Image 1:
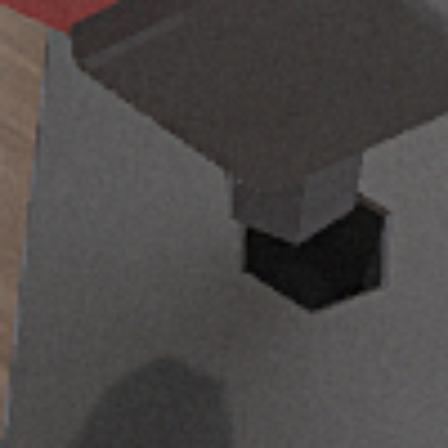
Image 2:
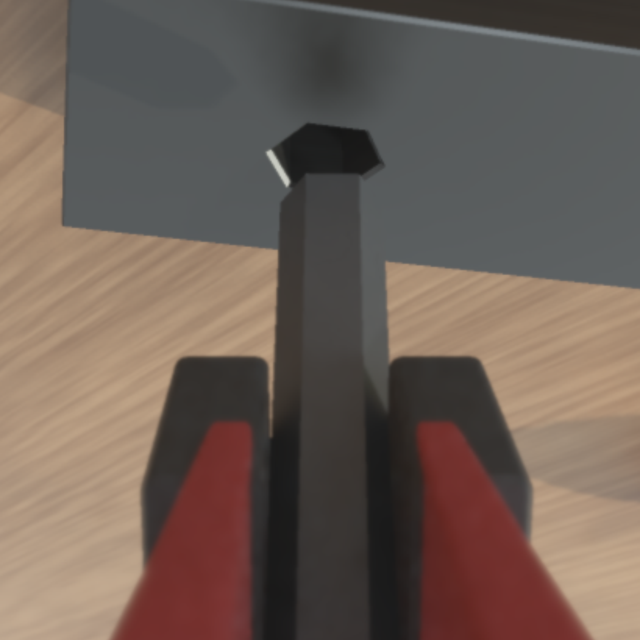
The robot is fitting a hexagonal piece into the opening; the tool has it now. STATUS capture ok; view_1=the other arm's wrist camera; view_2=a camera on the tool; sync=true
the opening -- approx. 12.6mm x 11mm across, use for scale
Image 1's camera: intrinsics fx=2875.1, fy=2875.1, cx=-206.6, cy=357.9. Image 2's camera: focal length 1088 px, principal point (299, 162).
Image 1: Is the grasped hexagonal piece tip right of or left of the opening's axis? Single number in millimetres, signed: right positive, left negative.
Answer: -3.1
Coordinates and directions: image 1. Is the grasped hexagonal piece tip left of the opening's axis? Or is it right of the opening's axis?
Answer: Left
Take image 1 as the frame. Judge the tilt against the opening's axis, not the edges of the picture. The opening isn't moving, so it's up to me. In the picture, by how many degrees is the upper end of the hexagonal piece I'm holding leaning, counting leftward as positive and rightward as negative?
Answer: 3°
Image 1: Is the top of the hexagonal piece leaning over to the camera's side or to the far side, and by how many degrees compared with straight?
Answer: To the camera's side, 2 degrees.
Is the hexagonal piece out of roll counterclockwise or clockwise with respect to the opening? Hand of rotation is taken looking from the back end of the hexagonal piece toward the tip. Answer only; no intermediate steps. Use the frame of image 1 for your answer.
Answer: Counterclockwise
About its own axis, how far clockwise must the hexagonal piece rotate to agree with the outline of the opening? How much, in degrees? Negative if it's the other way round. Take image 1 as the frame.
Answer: 11
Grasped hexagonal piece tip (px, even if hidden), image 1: (287, 186)
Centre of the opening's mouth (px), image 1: (314, 240)
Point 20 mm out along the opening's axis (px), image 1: (352, 102)
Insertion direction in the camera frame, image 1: [0.02, 0.47, 0.88]
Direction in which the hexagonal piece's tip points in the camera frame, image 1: [0.08, 0.45, 0.89]
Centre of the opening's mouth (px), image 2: (326, 159)
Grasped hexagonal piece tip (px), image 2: (331, 199)
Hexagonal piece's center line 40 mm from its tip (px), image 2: (331, 577)
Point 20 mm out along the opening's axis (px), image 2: (328, 314)
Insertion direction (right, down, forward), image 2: [0.01, -0.79, 0.62]
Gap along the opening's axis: 7.9 mm
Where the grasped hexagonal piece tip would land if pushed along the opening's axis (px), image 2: (330, 142)
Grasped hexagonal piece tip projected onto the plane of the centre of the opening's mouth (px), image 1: (274, 238)
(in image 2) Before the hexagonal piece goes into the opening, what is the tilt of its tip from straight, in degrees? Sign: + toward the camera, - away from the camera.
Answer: -4°
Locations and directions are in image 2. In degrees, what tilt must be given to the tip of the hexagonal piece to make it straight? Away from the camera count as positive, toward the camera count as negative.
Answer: -4°
